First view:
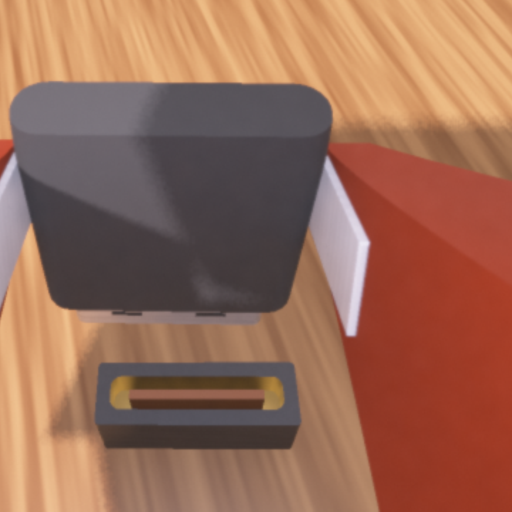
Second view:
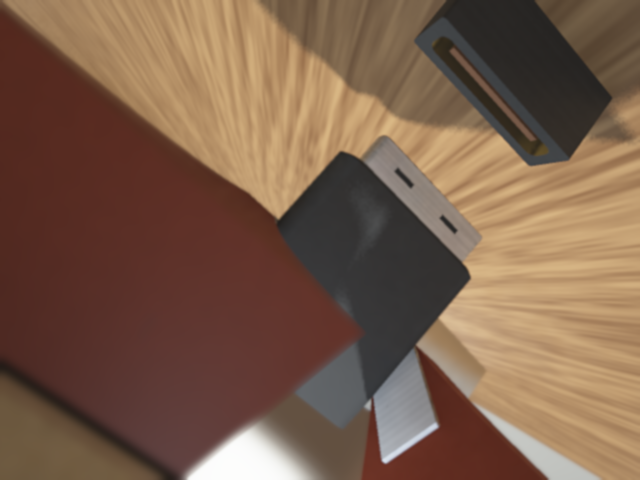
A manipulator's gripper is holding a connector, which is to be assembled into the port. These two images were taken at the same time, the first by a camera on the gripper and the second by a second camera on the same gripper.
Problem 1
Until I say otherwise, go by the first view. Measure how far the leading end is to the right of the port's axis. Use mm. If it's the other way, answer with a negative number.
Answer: -3.5
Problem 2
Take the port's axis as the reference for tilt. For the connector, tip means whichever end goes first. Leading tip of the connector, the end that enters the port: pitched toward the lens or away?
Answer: Toward the lens
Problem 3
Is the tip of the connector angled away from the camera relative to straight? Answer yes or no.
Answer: no
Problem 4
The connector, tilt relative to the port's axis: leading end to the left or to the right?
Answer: Left
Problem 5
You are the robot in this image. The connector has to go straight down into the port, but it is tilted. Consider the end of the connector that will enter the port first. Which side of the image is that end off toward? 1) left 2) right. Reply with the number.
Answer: 1
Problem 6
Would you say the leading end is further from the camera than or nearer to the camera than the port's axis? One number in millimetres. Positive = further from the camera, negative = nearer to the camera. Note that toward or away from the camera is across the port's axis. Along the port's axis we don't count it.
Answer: 6.8
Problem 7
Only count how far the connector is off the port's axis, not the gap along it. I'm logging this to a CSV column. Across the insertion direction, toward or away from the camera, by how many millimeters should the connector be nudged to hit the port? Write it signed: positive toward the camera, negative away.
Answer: 6.8
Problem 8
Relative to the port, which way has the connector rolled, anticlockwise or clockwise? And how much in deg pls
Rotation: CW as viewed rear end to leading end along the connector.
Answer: 0 deg
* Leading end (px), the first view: (168,310)
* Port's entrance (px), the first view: (196,392)
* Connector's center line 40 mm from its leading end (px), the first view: (170,122)
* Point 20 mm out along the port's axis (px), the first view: (195,343)
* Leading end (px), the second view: (432,188)
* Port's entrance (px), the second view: (491,100)
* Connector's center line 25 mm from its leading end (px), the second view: (340,294)
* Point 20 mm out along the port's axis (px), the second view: (422,191)
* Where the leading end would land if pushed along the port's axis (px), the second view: (480,124)
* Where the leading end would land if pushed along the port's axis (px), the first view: (172,350)
